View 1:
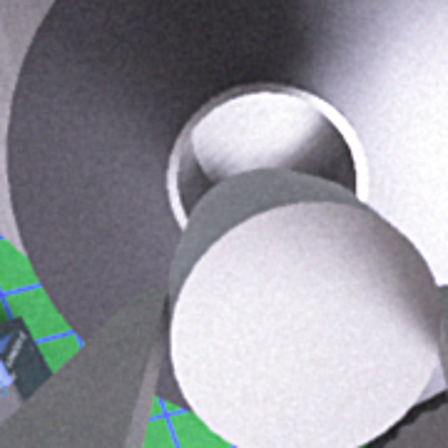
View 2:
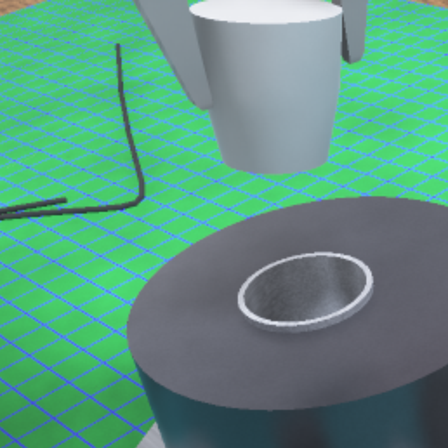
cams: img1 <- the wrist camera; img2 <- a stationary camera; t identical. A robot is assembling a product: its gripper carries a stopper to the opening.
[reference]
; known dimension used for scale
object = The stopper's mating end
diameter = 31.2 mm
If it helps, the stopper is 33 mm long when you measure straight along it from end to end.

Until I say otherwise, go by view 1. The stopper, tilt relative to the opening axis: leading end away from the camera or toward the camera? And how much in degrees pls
away, 3°
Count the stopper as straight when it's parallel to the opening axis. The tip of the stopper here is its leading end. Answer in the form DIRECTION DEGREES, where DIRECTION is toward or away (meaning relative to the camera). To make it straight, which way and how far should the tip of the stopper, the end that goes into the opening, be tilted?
toward 3
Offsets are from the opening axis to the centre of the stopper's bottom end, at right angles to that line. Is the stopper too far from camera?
No
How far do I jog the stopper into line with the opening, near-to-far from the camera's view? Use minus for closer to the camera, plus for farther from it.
+1.1 mm
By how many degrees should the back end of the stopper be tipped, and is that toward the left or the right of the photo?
10°, toward the left.
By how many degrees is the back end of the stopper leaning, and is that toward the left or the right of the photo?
10°, toward the right.
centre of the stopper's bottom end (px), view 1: [264, 250]
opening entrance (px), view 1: [267, 183]
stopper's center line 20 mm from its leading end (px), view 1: [289, 297]
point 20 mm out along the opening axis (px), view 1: [265, 221]
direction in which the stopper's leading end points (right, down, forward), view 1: [-0.18, -0.33, 0.92]
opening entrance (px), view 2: [305, 287]
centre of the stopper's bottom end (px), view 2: [275, 157]
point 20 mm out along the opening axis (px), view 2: [289, 217]
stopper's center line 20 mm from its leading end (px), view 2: [270, 70]
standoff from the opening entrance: 35.2 mm
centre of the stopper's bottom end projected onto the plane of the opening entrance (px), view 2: [304, 285]
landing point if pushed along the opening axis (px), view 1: [269, 177]
